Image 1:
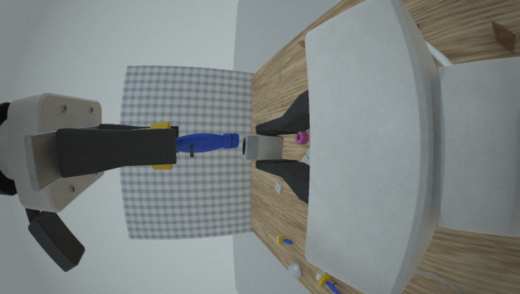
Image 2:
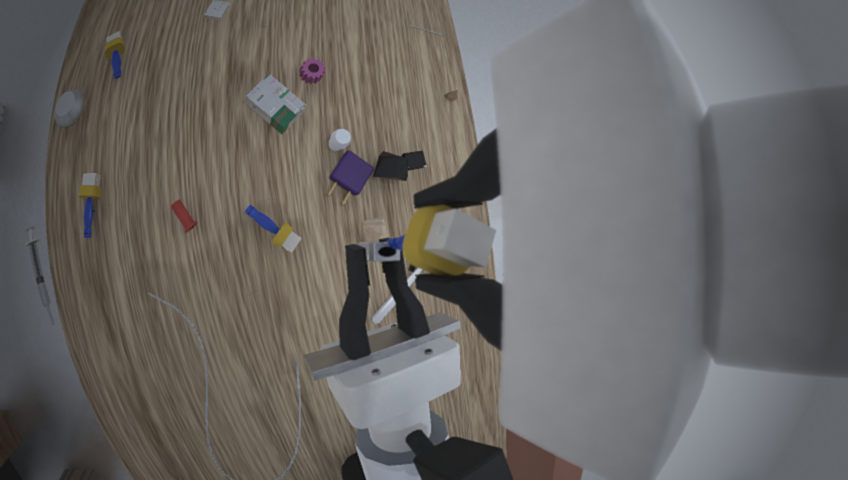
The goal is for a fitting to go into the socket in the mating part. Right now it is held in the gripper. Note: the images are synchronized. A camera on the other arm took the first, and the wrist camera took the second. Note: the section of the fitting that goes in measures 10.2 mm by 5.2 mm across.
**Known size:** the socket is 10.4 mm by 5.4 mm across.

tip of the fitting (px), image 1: [238, 140]
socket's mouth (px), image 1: [244, 146]
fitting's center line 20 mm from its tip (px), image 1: [204, 142]
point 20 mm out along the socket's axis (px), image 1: [210, 145]
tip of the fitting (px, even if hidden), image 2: [395, 244]
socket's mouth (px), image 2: [387, 251]
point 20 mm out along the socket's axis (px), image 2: [407, 252]
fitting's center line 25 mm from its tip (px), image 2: [417, 242]
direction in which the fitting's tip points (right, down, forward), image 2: [-0.46, 0.04, 0.89]
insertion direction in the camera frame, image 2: [-0.55, 0.02, 0.84]
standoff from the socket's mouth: 2.7 mm
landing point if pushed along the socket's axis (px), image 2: [392, 244]
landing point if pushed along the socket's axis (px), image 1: [242, 140]

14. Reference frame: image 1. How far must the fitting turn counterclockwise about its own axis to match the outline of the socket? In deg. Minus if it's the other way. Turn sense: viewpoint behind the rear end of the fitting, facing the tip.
+22

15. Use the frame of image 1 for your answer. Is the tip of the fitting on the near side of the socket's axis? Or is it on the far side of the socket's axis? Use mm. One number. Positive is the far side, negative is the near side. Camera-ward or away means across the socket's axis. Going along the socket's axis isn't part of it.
+3.2

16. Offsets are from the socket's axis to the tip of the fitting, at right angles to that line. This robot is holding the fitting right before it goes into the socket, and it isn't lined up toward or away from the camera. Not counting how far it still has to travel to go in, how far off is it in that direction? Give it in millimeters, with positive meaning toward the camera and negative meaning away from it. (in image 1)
-3.2 mm

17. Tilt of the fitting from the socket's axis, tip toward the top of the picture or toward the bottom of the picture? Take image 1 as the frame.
up

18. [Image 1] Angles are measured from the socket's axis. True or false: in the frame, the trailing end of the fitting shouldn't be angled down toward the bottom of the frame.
True

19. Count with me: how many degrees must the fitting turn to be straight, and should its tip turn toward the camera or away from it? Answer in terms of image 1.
2 degrees, away from the camera.

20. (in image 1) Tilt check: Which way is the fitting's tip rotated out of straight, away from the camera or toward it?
The tip is rotated 2° toward the camera.

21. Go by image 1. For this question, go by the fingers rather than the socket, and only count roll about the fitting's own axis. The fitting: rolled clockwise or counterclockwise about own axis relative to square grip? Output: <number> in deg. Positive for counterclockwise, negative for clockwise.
-22

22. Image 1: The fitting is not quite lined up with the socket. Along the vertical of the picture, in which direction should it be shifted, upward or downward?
Downward

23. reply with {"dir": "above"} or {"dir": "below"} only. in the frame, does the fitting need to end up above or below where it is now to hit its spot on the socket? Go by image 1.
{"dir": "below"}

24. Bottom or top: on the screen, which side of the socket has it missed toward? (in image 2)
top

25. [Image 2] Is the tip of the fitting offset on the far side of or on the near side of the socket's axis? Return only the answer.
far side
